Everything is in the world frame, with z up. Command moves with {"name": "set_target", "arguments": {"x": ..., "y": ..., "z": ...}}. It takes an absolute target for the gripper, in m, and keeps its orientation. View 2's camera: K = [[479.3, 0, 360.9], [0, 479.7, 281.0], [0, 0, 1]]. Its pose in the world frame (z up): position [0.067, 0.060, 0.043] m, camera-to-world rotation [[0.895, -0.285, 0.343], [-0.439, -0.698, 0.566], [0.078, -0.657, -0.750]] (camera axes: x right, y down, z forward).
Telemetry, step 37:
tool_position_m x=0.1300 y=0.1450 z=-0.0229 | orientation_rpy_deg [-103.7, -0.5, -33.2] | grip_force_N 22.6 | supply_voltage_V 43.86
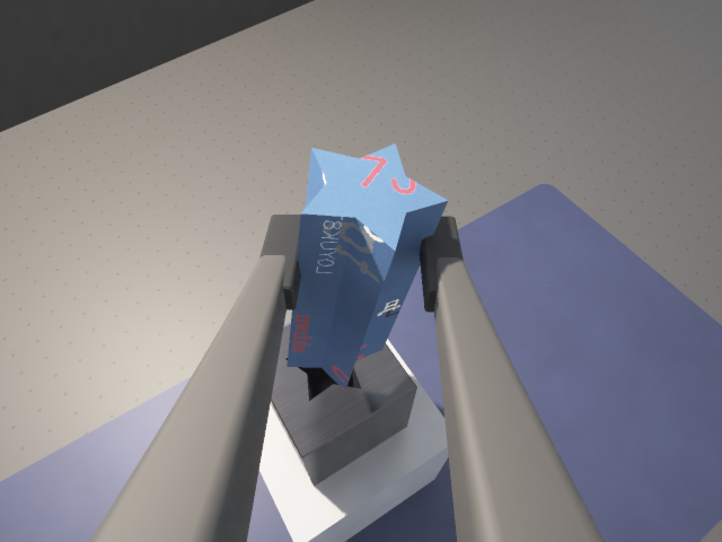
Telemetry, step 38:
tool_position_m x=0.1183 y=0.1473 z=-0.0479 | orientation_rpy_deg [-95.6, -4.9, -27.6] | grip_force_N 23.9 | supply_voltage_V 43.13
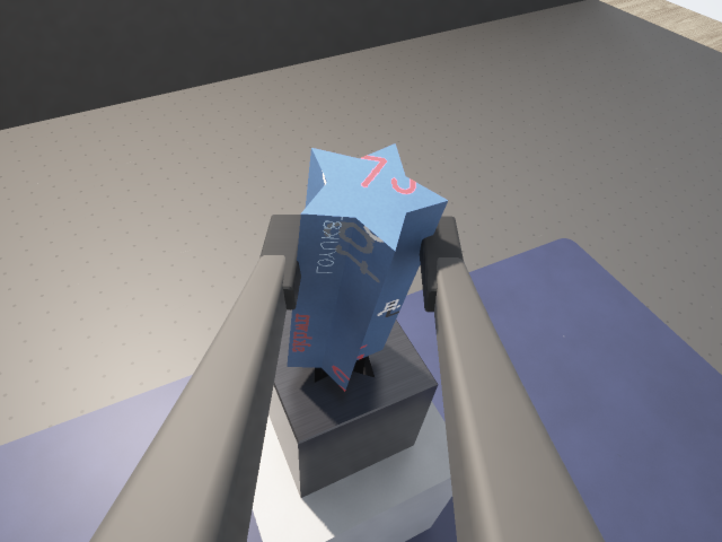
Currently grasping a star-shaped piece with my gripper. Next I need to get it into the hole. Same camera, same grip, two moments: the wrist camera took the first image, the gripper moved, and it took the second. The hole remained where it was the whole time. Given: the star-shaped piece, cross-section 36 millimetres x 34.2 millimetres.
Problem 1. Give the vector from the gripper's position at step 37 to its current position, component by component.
x=-0.0117 y=0.0023 z=-0.0250
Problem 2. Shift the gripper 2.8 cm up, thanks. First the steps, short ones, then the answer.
Now at x=0.1183 y=0.1473 z=-0.0479
Move by x=0.0000 y=0.0000 z=0.0280
x: 0.1183 + 0.0000 = 0.1183
y: 0.1473 + 0.0000 = 0.1473
z: -0.0479 + 0.0280 = -0.0199
Answer: {"name": "set_target", "arguments": {"x": 0.1183, "y": 0.1473, "z": -0.0199}}
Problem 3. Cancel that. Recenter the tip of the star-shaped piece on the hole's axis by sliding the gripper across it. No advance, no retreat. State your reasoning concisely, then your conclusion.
Now at x=0.1183 y=0.1473 z=-0.0479
Move by x=0.0047 y=0.0027 z=0.0000
x: 0.1183 + 0.0047 = 0.1230
y: 0.1473 + 0.0027 = 0.1500
z: -0.0479 + 0.0000 = -0.0479
Answer: {"name": "set_target", "arguments": {"x": 0.1230, "y": 0.1500, "z": -0.0479}}
